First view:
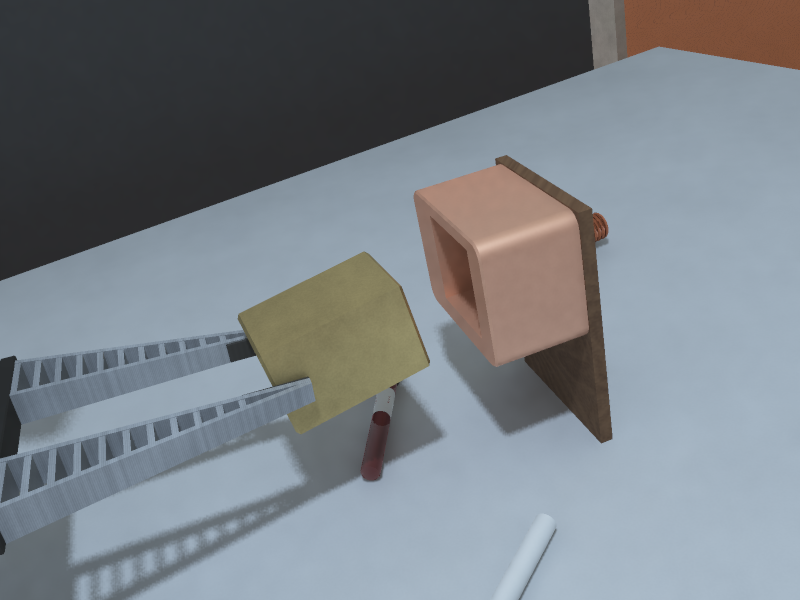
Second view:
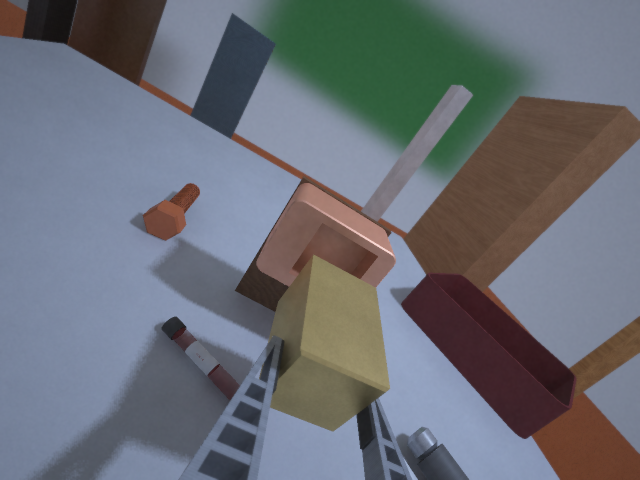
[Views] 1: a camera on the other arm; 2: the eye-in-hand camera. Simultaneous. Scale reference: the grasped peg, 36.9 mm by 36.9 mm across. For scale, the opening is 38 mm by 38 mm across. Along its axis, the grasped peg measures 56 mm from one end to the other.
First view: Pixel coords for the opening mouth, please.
(455,276)

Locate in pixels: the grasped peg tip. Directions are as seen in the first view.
(398,306)

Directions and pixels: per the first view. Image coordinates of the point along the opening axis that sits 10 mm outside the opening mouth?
(431,284)

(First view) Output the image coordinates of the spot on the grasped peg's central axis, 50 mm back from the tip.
(281,366)

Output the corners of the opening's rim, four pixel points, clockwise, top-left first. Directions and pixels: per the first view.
(429,215), (466,250), (482,339), (445,298)

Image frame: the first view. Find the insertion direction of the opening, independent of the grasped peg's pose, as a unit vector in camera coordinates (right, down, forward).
[0.93, -0.32, 0.19]

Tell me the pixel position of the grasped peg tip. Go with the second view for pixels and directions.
(325,293)

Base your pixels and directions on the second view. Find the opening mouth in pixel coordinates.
(332,264)

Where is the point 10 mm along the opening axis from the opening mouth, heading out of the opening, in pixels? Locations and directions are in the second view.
(332,273)

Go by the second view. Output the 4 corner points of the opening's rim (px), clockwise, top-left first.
(322,222), (378,256), (341,302), (288,272)

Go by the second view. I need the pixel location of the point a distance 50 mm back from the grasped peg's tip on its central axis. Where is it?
(320,381)

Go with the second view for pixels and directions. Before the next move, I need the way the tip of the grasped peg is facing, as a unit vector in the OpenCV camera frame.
[0.06, -0.53, 0.84]

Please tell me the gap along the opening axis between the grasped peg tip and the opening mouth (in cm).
2.4 cm

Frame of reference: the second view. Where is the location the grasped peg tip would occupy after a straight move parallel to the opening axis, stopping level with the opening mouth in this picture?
(327,270)

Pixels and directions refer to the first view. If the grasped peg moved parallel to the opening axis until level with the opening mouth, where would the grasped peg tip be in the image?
(456,286)

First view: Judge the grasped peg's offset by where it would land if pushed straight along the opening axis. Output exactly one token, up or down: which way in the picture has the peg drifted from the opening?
down

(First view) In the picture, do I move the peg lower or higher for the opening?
Move it higher in the picture.

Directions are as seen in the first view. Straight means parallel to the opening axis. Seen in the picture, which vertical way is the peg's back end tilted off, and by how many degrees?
Down, 8.3°

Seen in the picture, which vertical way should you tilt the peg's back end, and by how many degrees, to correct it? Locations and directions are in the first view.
Up, 8.3°

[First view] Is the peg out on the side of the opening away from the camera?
Yes

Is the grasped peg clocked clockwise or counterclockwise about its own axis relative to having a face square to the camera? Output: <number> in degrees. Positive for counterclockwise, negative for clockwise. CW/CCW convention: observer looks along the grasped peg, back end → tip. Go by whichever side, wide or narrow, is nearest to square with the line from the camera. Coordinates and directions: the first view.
-31.1
